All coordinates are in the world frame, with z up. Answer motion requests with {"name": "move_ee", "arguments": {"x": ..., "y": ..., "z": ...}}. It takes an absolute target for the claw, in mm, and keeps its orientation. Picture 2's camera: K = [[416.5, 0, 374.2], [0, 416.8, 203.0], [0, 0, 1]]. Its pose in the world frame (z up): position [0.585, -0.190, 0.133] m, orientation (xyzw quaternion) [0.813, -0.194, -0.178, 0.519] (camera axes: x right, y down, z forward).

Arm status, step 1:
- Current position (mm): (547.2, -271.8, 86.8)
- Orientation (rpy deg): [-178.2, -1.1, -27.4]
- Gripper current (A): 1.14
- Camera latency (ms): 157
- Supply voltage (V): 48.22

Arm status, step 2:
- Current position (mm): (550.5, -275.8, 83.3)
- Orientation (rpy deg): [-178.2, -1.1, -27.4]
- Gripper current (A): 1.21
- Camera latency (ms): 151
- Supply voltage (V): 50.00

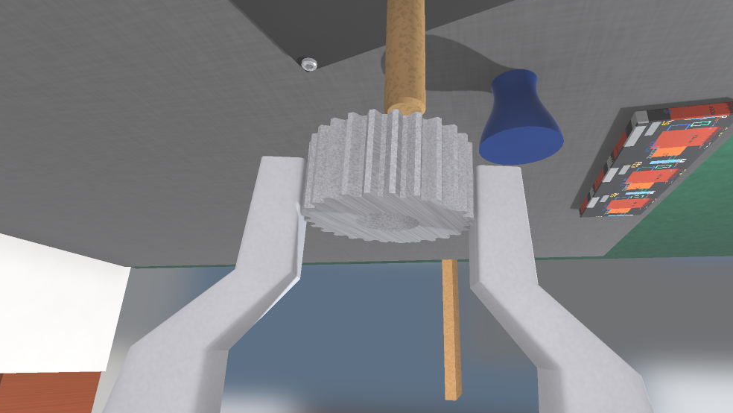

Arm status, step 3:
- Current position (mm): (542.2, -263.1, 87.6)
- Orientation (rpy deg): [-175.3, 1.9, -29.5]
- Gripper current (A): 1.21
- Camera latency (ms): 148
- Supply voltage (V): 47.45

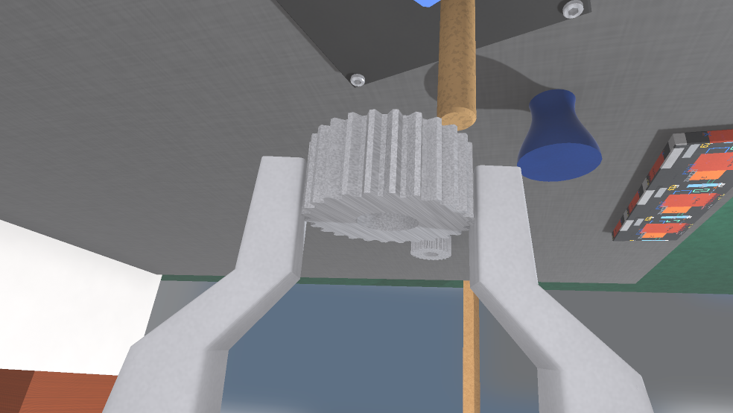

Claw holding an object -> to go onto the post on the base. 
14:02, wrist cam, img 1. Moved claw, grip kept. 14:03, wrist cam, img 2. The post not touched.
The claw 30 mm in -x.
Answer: {"name": "move_ee", "arguments": {"x": 512.2, "y": -263.1, "z": 87.6}}
